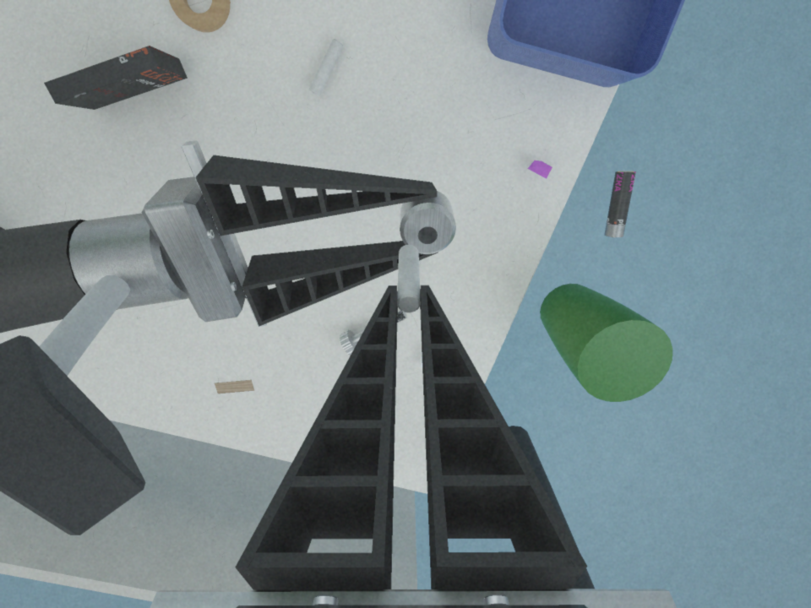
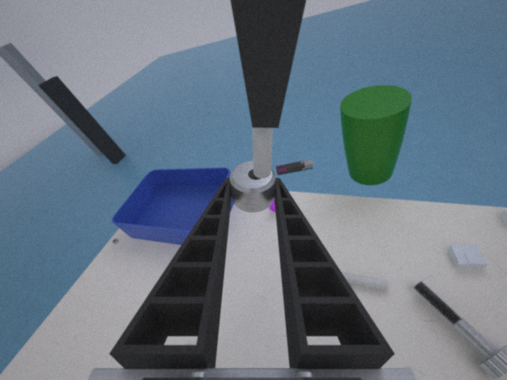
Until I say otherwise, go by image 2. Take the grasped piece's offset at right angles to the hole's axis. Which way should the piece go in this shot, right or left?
It should go left.
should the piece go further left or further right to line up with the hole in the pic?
further left
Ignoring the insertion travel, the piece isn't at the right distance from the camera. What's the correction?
Move it farther from the camera.
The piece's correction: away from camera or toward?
Away from the camera.
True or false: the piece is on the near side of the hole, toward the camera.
True
